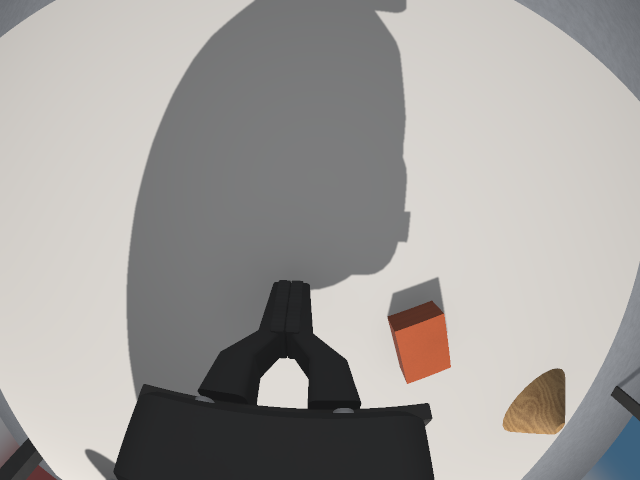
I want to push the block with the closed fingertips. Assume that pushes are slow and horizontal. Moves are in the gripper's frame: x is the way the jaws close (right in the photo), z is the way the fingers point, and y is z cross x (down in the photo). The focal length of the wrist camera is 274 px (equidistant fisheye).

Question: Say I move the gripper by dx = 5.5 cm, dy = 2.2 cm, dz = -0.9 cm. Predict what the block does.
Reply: It slides, and turns clockwise by about 15° (seen from above).
